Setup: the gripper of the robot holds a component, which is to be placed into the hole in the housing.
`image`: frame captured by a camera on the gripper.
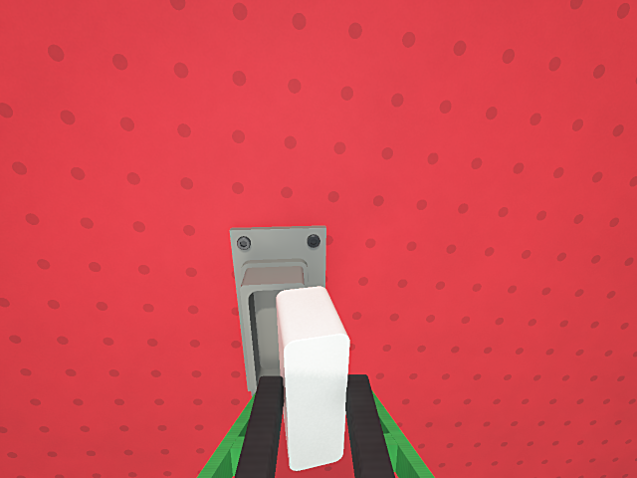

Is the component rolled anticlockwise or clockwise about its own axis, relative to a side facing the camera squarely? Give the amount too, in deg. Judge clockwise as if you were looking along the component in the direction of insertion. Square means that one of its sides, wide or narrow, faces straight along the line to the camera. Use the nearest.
10° clockwise

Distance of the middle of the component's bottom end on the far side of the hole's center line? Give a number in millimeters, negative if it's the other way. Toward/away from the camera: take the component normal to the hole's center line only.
-10

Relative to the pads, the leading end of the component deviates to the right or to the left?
left

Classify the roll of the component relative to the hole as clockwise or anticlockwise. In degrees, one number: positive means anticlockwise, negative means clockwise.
0

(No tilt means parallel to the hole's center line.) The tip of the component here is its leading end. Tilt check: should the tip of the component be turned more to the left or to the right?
right

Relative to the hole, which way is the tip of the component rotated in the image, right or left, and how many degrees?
Left, 7 degrees

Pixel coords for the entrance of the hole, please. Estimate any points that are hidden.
(276, 345)

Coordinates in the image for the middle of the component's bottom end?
(303, 349)

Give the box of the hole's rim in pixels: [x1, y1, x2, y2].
[248, 289, 300, 392]

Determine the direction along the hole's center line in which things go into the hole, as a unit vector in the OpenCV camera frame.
[-0.09, -0.36, 0.93]

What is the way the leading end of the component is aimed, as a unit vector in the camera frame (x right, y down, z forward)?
[-0.22, -0.36, 0.91]

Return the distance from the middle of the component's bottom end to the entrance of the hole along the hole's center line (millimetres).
14

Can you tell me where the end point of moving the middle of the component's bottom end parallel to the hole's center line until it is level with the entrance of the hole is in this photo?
(301, 323)

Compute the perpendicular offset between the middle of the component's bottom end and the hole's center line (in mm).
15
